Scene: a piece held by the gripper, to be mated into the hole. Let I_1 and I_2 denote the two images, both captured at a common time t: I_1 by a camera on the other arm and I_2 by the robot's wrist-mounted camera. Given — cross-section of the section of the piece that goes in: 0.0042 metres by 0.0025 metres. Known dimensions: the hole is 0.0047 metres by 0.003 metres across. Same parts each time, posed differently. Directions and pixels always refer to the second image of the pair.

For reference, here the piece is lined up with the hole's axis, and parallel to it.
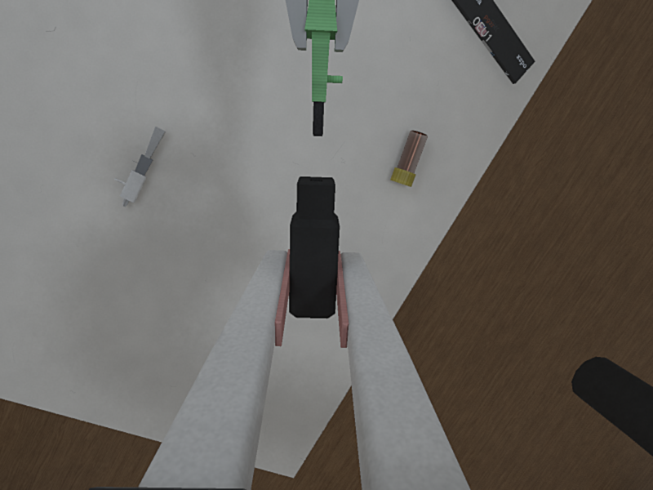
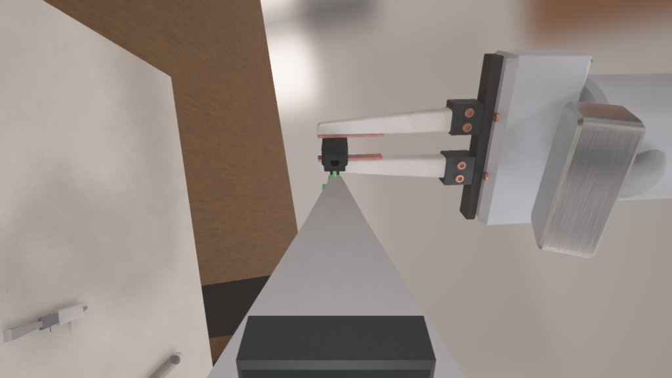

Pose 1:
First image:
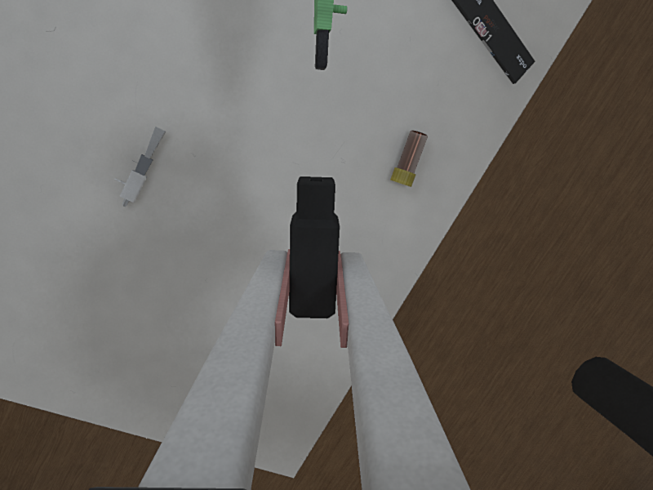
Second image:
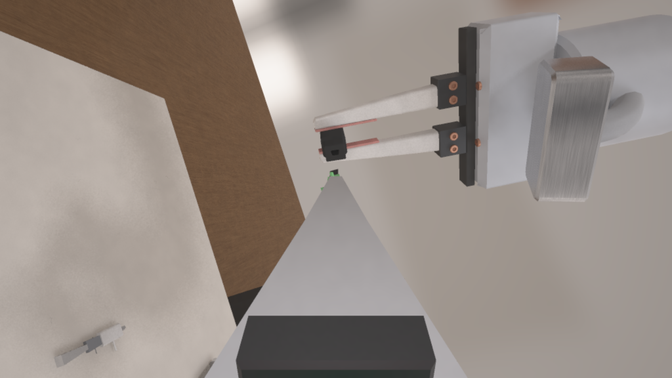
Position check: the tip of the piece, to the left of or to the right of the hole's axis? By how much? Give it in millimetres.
Left, 2 mm
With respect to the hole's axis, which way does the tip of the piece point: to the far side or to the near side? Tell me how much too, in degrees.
Far side, 1 deg

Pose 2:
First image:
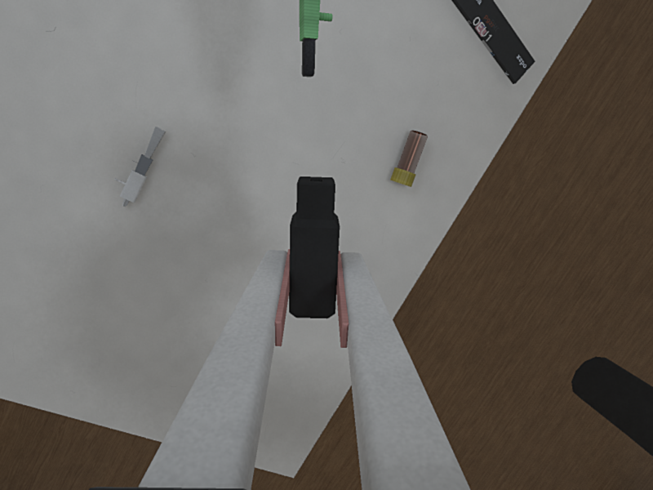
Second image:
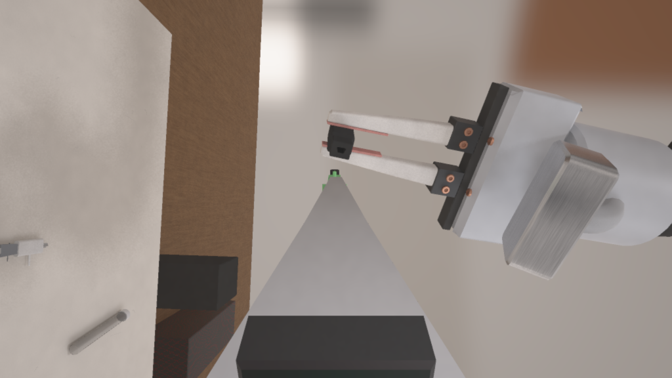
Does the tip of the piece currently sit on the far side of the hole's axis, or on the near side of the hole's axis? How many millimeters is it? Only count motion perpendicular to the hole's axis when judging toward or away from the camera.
Far side, 2 mm
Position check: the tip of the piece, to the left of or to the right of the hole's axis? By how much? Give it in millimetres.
Left, 3 mm
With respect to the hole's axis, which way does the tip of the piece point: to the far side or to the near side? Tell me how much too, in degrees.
0 deg

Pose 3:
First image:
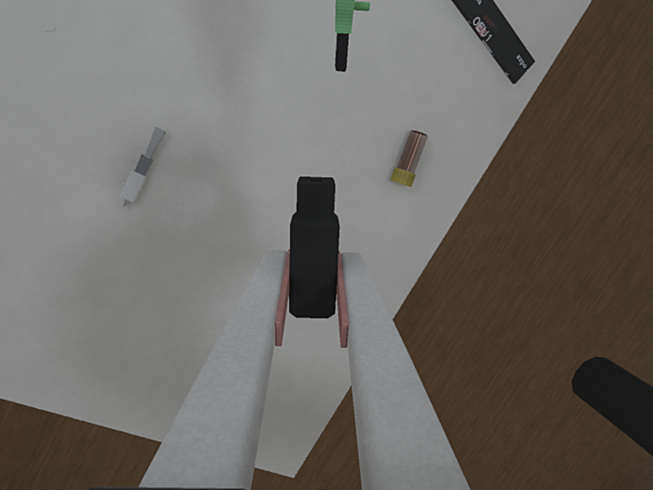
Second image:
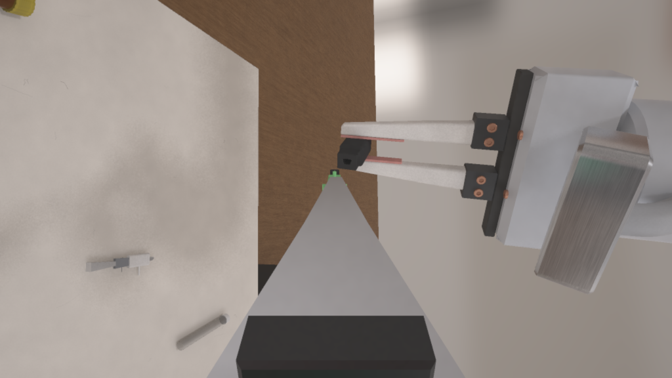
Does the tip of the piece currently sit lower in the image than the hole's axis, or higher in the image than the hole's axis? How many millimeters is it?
Higher, 5 mm
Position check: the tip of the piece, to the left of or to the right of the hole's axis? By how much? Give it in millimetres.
0 mm

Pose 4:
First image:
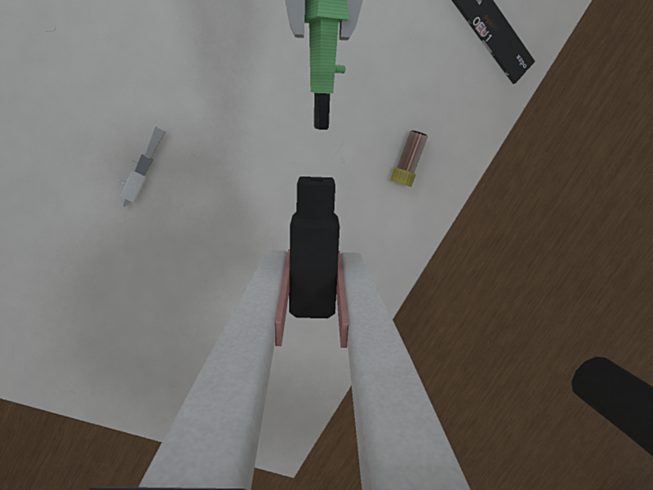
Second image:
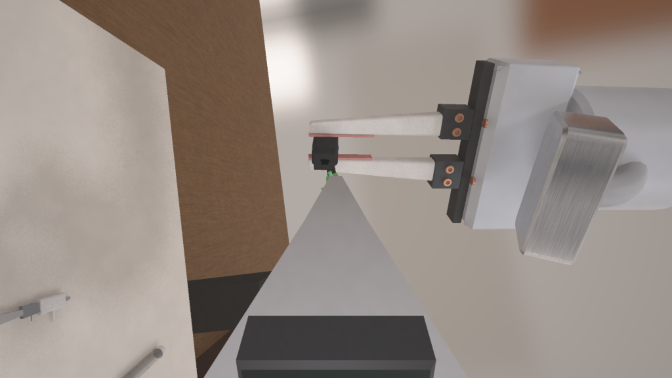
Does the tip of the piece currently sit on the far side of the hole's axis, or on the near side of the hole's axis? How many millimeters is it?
Near side, 1 mm
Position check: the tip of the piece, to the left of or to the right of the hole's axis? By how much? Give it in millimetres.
Right, 4 mm
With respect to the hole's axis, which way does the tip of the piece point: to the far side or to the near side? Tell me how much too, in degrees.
0 deg

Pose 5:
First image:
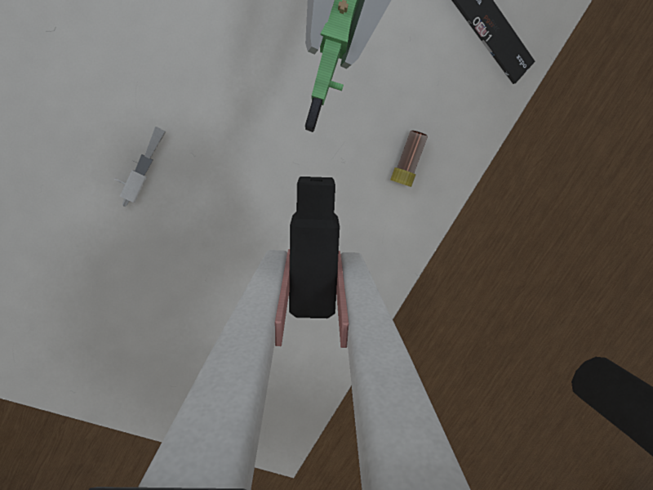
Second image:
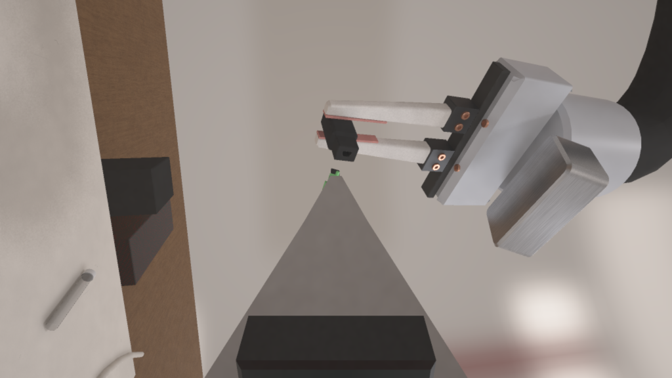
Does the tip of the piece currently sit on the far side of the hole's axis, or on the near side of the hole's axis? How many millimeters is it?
Near side, 2 mm
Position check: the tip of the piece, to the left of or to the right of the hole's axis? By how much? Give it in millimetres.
Left, 8 mm
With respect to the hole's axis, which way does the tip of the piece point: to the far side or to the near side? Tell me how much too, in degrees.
Far side, 20 deg
